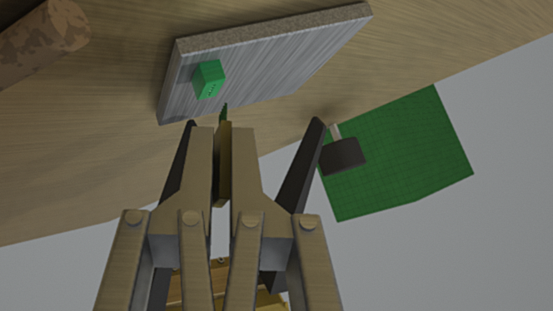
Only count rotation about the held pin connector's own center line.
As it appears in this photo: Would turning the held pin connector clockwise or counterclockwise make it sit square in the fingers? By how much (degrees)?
Counterclockwise, 10.3 degrees
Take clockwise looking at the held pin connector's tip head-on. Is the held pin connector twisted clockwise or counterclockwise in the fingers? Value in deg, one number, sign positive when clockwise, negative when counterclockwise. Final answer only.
-10.3
